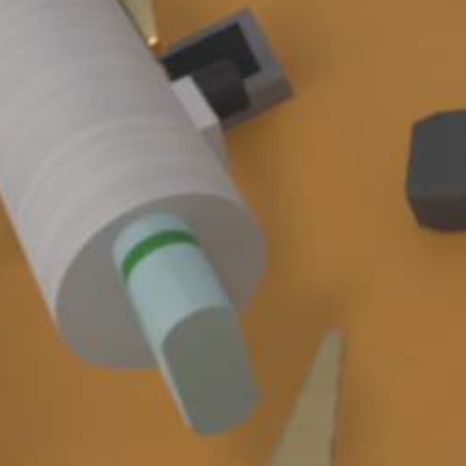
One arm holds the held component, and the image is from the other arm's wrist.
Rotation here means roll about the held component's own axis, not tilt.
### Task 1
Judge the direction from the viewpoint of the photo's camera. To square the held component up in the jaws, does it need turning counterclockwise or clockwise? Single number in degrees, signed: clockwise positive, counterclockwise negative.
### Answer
-12
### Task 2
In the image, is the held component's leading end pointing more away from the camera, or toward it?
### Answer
Toward
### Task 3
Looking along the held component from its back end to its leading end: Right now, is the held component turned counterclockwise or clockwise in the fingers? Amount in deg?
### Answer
Counterclockwise, 12°
